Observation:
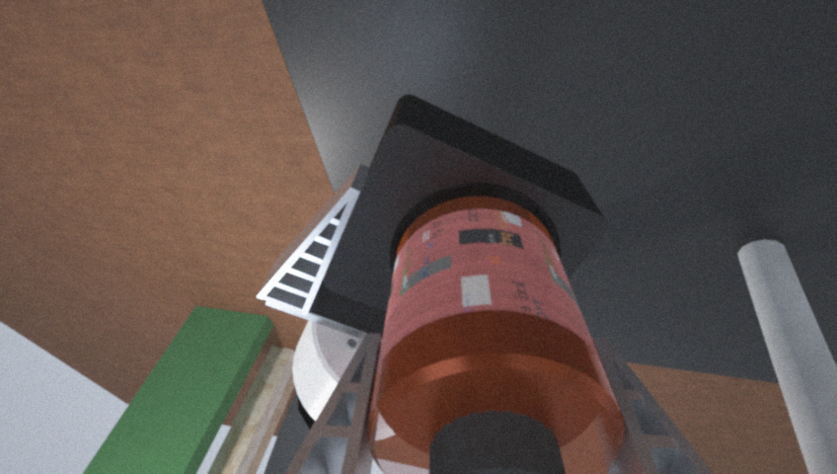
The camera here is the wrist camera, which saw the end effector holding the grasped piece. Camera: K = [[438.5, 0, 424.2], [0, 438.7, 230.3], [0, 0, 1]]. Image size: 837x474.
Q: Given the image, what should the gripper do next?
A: It's lined up and straight, so guide it straight in.
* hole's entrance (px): (474, 260)
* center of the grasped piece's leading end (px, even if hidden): (474, 264)
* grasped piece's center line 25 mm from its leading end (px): (479, 310)
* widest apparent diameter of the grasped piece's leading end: 146 px
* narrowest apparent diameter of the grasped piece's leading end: 119 px
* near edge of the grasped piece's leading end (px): (467, 199)
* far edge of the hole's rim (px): (480, 320)
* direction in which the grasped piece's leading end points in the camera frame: [0.04, -0.51, 0.86]
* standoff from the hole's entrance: 2 mm
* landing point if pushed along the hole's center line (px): (474, 260)
